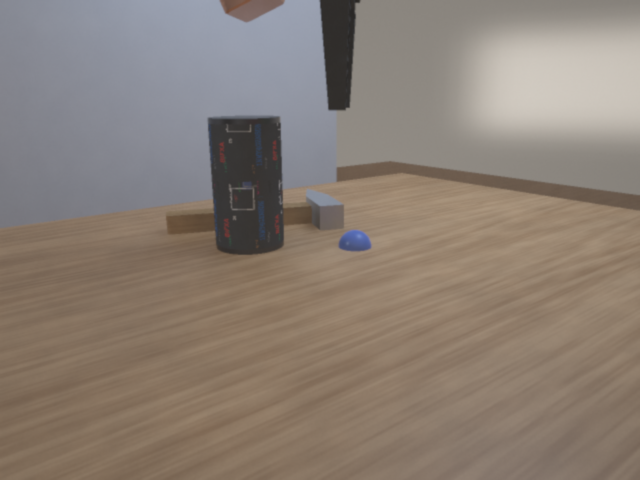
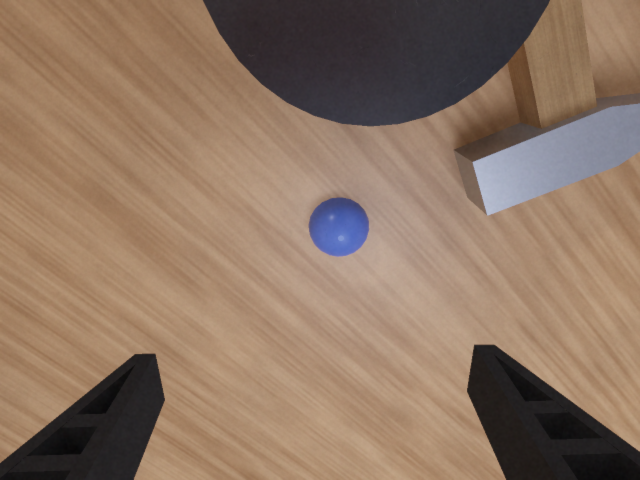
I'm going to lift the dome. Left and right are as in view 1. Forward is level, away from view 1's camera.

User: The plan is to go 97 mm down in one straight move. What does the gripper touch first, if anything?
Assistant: The can
